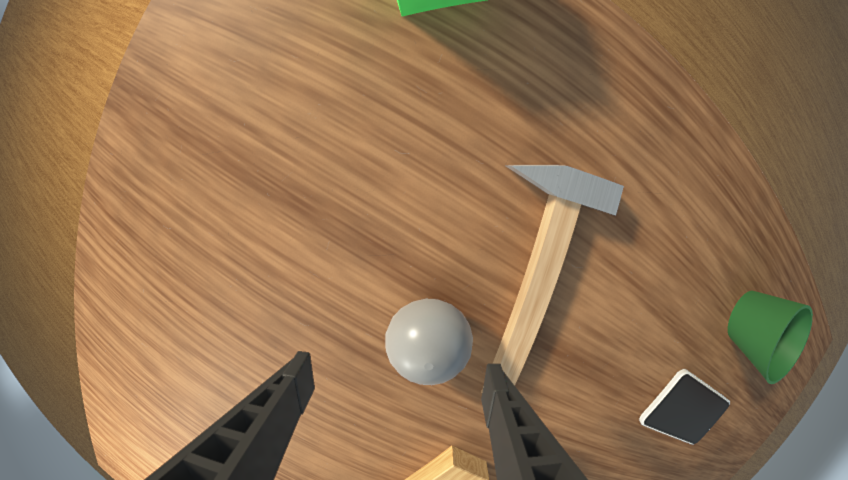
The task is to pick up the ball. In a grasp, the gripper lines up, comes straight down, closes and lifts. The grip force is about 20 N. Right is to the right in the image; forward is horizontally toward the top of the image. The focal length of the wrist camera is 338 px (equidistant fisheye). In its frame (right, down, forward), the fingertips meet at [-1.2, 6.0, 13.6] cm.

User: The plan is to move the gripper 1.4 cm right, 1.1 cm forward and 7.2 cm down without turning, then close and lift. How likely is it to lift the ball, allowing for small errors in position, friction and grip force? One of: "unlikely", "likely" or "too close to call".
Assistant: unlikely

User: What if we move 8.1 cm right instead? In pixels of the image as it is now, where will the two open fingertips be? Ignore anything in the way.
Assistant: [498, 376] and [641, 365]

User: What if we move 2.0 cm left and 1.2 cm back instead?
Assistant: [277, 387] and [436, 403]
